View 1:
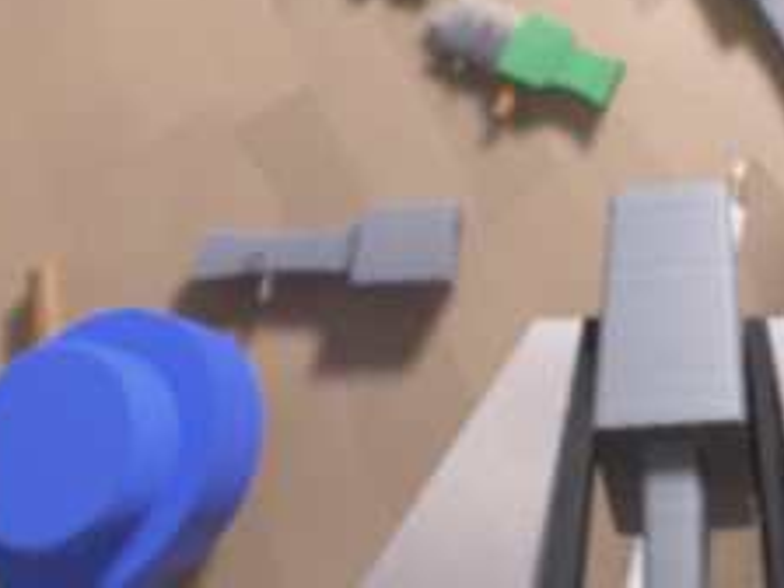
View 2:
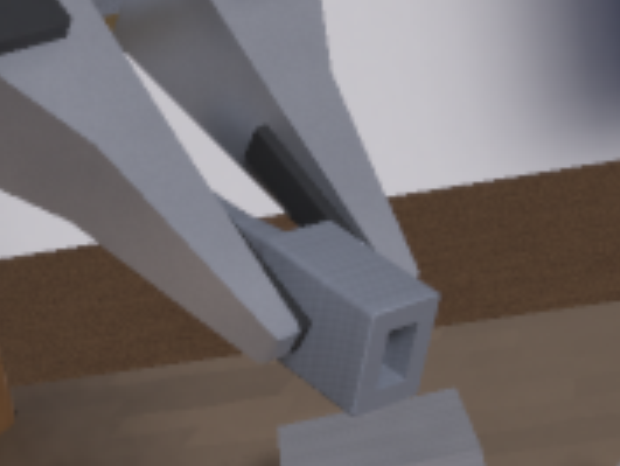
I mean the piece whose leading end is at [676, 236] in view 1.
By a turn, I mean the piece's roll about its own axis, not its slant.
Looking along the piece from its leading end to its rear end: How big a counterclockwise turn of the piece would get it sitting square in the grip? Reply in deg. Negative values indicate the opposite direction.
6
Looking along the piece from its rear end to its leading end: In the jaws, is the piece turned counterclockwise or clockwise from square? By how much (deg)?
6° counterclockwise
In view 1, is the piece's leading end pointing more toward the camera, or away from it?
Away
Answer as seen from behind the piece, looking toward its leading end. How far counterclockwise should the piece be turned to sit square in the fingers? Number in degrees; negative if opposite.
-6
